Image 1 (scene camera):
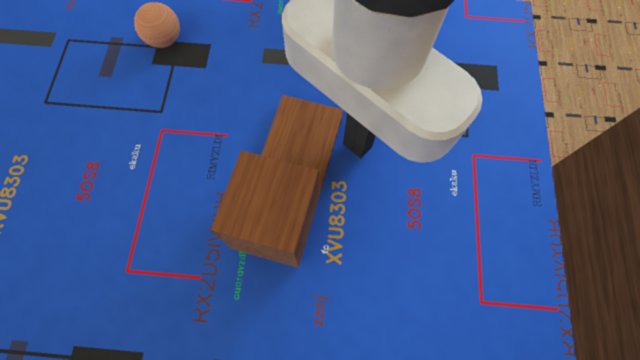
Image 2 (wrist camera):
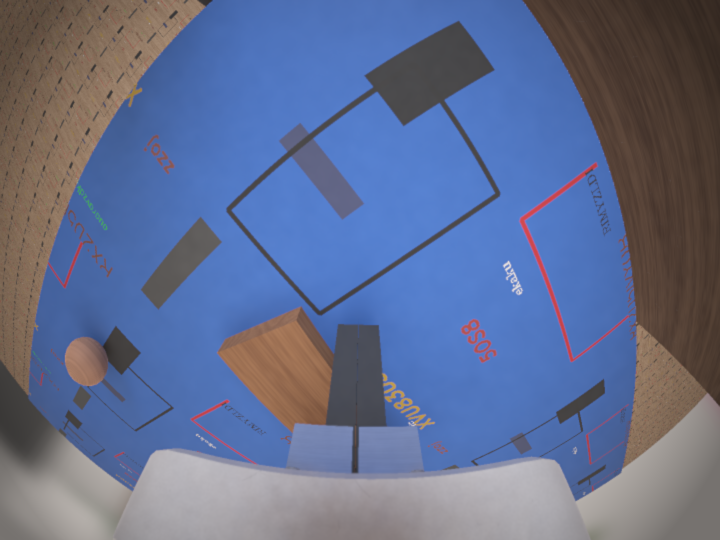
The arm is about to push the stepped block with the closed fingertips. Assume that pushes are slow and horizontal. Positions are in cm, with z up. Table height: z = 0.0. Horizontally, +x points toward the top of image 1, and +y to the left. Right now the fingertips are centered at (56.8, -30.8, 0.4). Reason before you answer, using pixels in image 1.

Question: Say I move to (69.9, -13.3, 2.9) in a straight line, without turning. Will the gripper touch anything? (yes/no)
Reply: Path of the gripper's tip: (357, 146) to (175, 13)
Height above the table: 0.4 cm to 2.9 cm
After 0.9 cm, a finger hits the stepped block at (335, 134).
Answer: yes
